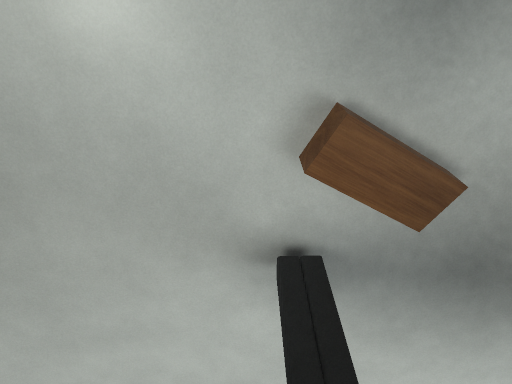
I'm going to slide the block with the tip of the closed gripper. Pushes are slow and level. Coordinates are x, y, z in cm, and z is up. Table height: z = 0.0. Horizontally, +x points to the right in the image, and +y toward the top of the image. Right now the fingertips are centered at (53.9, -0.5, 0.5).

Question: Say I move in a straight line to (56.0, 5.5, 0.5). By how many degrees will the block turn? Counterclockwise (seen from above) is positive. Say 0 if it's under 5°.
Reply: -53
